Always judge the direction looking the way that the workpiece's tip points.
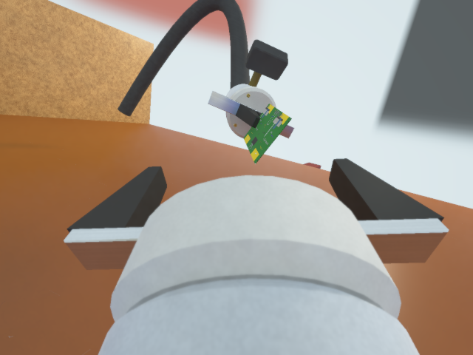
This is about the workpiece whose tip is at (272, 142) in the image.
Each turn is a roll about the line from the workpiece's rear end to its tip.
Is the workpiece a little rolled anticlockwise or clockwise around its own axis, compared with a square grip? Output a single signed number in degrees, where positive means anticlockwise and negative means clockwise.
12
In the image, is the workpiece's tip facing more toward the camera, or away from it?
Toward
